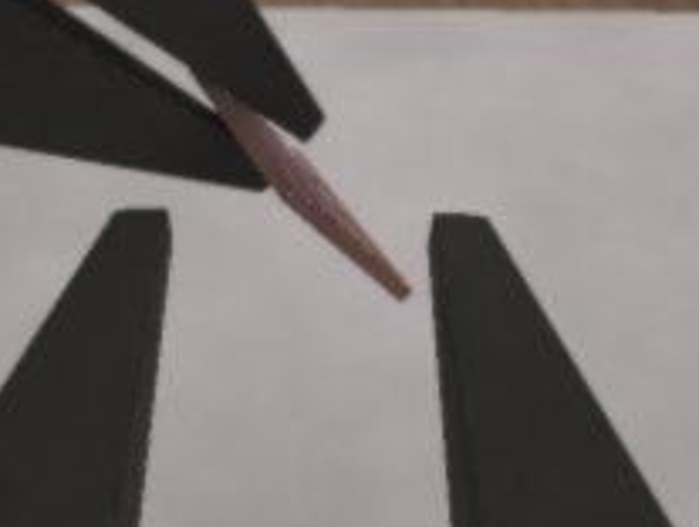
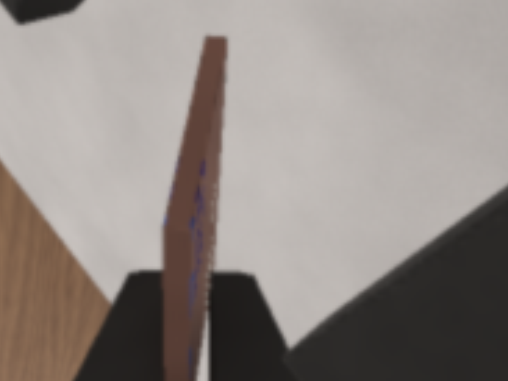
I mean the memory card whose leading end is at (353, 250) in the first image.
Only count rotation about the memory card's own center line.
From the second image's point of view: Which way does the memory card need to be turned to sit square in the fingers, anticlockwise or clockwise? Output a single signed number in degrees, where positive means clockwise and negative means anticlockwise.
-7
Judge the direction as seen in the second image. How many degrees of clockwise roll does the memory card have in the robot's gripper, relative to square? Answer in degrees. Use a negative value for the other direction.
7
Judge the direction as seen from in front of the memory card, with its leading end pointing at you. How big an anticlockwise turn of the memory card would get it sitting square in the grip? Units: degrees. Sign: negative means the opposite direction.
7
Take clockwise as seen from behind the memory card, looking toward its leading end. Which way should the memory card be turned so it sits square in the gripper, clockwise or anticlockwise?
Clockwise
